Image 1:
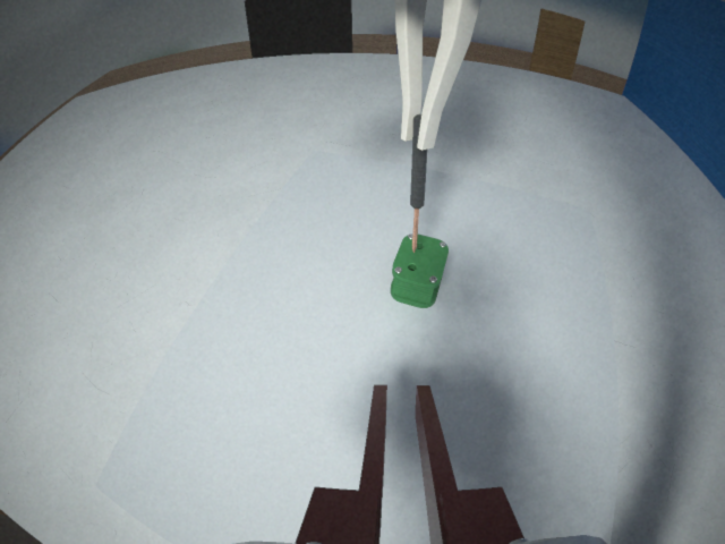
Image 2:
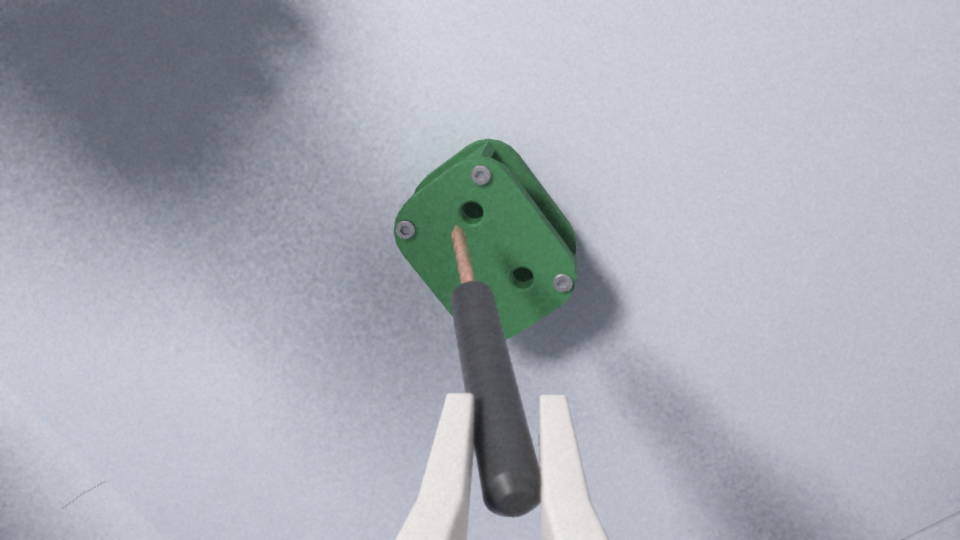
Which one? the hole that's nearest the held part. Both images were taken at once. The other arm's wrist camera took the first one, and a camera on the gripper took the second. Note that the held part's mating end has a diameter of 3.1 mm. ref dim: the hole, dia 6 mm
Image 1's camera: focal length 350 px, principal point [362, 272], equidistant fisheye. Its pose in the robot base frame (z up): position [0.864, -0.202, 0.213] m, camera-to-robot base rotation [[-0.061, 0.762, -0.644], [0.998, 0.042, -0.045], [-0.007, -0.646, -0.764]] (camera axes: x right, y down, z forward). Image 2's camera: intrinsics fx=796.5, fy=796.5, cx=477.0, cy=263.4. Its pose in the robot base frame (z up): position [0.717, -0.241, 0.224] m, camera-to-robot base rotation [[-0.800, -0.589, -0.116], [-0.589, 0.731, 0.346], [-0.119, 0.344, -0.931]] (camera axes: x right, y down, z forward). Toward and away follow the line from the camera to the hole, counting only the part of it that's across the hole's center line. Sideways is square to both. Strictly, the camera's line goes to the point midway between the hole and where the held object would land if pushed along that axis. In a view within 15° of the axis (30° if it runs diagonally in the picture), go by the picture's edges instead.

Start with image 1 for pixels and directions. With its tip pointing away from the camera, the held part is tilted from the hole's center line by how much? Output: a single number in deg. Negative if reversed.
-15
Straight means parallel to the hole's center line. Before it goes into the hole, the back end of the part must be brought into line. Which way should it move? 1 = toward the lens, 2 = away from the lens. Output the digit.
1
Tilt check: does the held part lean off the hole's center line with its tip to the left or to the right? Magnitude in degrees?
4° right
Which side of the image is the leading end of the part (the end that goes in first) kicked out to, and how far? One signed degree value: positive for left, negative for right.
-4°
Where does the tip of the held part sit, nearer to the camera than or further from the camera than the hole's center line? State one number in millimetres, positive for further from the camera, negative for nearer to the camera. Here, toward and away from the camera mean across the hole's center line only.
-2.5
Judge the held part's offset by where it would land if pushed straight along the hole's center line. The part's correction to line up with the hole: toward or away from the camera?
Away
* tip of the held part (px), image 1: [413, 252]
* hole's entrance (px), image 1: [412, 266]
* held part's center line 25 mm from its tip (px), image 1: [416, 218]
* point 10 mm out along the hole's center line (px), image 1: [413, 257]
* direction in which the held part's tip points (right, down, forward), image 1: [0.02, 0.83, 0.56]
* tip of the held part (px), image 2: [456, 225]
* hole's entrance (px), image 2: [471, 213]
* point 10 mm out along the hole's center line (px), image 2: [466, 225]
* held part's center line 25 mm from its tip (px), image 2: [467, 276]
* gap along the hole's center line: 16.9 mm
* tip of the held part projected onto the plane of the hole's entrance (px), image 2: [465, 205]
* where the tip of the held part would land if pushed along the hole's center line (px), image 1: [411, 269]
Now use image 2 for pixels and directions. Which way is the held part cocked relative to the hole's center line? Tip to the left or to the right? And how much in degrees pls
16° left
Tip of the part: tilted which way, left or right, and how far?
16° to the left
